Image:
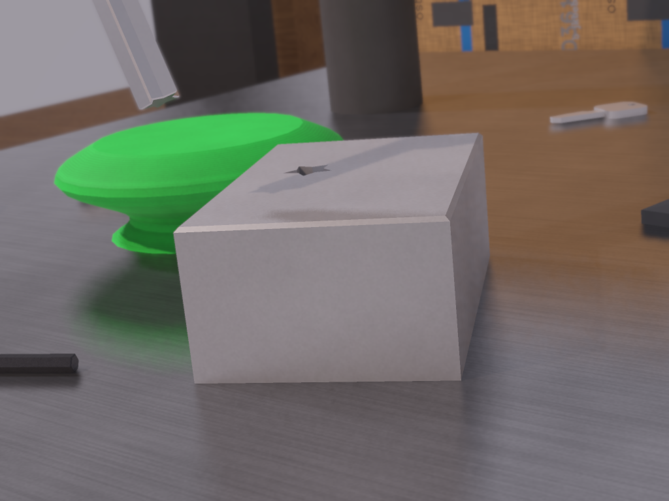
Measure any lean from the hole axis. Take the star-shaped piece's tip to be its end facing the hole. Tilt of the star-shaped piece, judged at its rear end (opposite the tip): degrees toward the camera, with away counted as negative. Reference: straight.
-20°
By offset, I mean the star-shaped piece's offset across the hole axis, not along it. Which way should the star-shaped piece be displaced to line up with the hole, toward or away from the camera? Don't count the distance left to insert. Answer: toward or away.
away
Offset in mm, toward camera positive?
24.6 mm
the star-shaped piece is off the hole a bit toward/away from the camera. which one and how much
toward, 24.6 mm
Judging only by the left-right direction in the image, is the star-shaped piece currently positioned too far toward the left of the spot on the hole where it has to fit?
Yes
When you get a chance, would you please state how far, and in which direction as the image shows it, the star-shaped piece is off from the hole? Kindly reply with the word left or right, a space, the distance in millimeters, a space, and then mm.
left 34.6 mm
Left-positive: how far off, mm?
34.6 mm
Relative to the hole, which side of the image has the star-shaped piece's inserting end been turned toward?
Right
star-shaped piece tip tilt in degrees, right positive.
16
